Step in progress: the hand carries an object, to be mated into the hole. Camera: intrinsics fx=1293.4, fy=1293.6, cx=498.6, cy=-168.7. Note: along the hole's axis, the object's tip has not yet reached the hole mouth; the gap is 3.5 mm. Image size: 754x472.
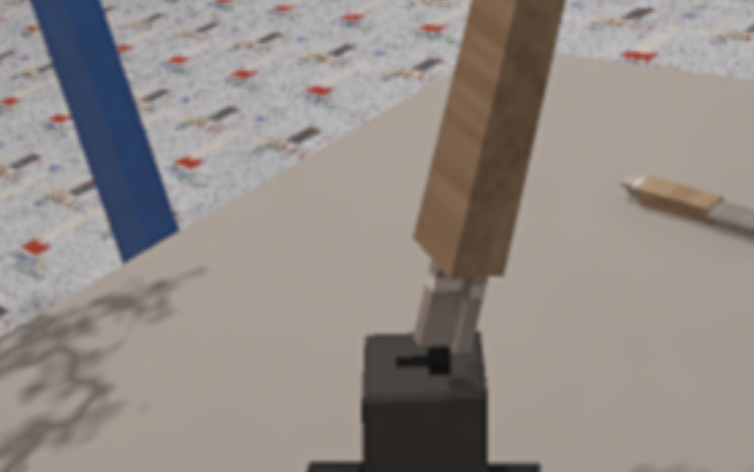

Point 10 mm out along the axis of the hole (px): (422, 243)
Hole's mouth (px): (423, 361)
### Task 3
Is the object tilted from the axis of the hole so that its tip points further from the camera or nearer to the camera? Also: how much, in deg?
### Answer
1° nearer
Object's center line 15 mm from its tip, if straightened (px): (436, 155)
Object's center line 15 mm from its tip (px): (480, 158)
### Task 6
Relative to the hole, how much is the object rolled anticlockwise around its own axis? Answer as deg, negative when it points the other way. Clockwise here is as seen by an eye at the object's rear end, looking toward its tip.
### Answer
26
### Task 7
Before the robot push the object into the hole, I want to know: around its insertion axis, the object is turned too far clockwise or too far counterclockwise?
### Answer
Too far counterclockwise
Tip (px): (437, 341)
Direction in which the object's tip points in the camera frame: [-0.22, 0.97, 0.11]
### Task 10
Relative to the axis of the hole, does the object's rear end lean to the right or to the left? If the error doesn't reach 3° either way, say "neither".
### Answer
Right
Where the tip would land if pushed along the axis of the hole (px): (437, 383)
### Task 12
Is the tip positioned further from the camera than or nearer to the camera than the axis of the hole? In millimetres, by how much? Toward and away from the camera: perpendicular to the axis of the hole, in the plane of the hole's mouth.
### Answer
3.3 mm nearer
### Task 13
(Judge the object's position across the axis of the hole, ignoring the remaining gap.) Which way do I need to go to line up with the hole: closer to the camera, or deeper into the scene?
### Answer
Deeper into the scene.
